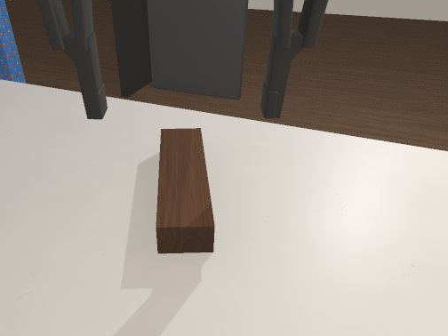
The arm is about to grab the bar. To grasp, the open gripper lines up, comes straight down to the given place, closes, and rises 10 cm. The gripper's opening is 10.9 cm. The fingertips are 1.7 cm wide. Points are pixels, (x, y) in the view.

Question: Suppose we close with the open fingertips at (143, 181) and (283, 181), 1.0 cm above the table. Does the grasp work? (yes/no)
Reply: yes
